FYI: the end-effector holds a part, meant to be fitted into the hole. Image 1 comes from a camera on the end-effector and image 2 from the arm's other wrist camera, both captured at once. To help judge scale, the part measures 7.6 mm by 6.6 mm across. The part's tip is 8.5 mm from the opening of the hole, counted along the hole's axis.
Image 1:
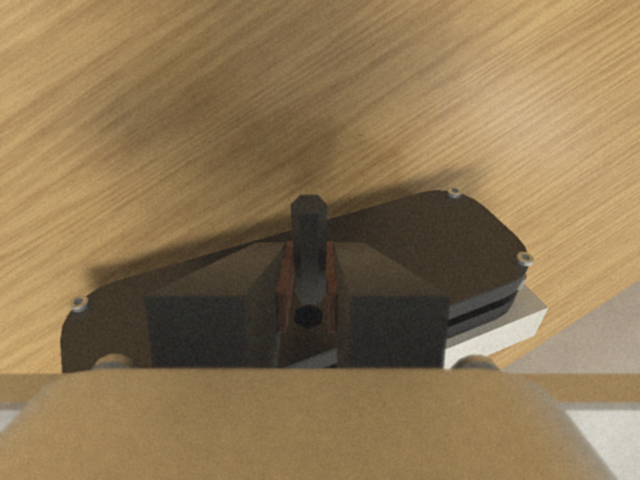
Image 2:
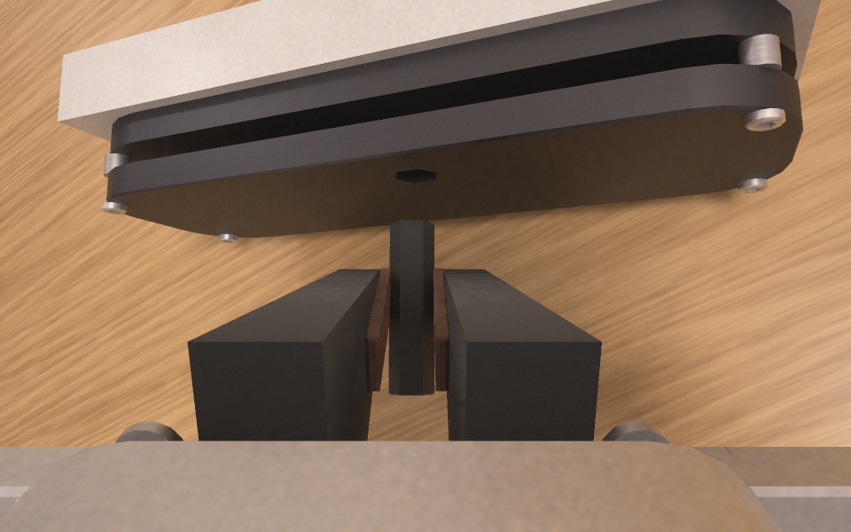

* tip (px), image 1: (310, 294)
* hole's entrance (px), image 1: (308, 316)
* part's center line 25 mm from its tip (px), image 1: (309, 217)
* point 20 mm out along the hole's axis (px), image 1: (306, 262)
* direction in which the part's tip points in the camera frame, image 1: [0.00, 0.73, 0.68]
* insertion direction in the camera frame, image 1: [0.00, 0.73, 0.68]
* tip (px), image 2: (412, 223)
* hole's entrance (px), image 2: (416, 176)
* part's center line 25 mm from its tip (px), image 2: (411, 370)
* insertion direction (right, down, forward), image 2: [0.00, -0.99, 0.16]
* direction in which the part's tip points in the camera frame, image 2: [0.00, -0.99, 0.16]
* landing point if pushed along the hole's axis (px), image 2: (412, 176)
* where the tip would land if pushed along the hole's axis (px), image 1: (311, 316)

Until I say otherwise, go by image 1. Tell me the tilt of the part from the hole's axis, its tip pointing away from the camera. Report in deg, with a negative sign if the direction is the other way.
0.0

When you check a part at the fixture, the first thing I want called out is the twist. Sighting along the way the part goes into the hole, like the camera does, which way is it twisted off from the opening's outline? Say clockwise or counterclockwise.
clockwise

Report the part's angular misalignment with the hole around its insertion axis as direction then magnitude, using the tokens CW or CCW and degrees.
CW 23.8

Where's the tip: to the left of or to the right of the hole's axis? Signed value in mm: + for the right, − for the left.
1

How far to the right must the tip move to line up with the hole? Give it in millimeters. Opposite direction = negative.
-1

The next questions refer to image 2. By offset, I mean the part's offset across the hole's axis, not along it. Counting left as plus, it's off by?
1 mm

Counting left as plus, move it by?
-1 mm
